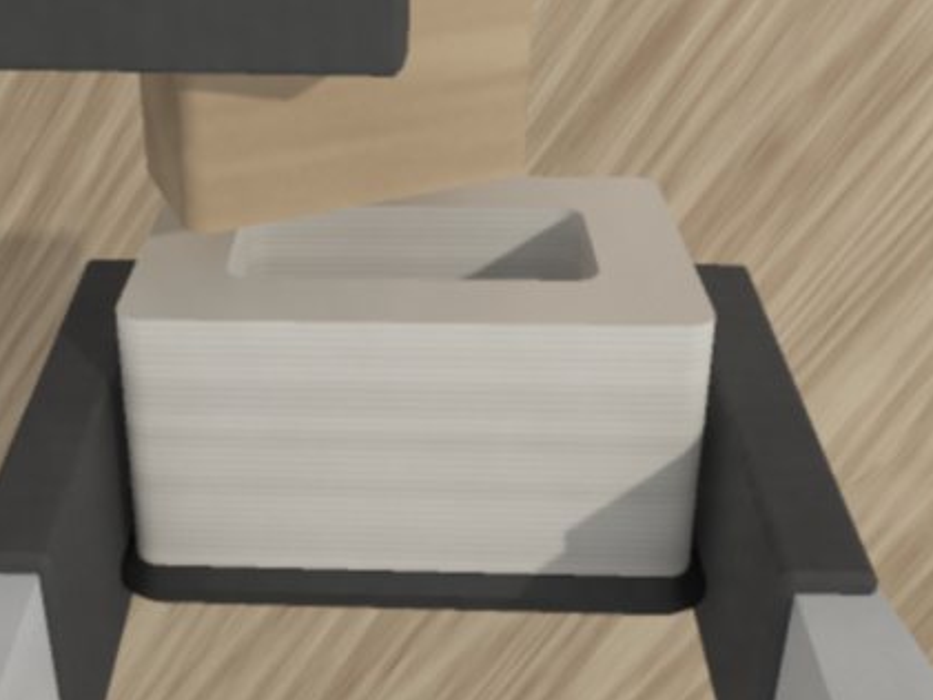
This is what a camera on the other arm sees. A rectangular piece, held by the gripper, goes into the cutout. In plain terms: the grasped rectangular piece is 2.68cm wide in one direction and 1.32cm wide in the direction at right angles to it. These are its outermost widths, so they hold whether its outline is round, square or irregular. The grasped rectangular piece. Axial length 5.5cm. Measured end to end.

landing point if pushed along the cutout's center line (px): [335, 239]
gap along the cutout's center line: 6.0 mm
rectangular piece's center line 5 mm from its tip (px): [333, 107]
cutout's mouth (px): [411, 240]
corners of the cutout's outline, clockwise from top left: [245, 205], [581, 207], [602, 281], [223, 277]
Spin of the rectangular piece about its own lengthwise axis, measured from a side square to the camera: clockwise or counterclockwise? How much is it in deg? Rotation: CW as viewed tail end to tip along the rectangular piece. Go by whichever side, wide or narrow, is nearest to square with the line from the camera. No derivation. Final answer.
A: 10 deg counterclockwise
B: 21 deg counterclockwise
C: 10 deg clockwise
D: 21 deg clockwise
B
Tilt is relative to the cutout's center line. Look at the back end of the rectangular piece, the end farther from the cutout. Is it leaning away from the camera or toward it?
Toward it
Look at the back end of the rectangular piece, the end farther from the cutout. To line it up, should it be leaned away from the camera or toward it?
Away
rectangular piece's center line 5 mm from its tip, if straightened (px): [332, 105]
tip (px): [333, 168]
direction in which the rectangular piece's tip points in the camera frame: [0.02, 0.88, 0.48]
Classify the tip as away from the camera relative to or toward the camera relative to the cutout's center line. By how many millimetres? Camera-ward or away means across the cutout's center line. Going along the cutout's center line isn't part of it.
0.3 mm away
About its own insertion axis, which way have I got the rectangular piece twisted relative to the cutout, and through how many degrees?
Counterclockwise, through 25 degrees.
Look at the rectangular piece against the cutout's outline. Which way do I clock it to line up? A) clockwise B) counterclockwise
A
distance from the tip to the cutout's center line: 6.0 mm
